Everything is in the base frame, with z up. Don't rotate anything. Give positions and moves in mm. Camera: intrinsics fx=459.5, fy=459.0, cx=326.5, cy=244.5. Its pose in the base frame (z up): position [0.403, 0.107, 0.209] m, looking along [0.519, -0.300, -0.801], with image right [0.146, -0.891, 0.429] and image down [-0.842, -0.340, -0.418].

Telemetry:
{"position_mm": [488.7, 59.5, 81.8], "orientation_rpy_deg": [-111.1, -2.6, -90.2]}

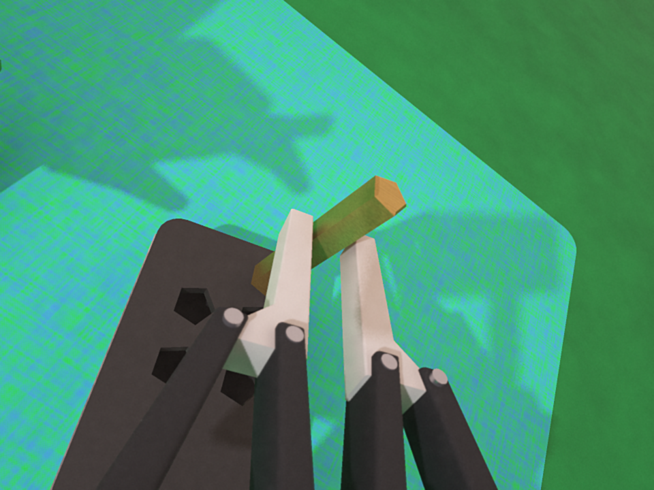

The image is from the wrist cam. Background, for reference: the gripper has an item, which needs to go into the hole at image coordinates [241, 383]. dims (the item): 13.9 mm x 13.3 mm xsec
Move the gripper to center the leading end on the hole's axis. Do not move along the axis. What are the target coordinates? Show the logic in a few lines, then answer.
Now at [488.7, 59.5, 81.8]
Move by [-39.3, -2.5, 0.0]
x: 488.7 - 39.3 = 449.4
y: 59.5 - 2.5 = 57.0
z: 81.8 + 0.0 = 81.8
=> [449.4, 57.0, 81.8]
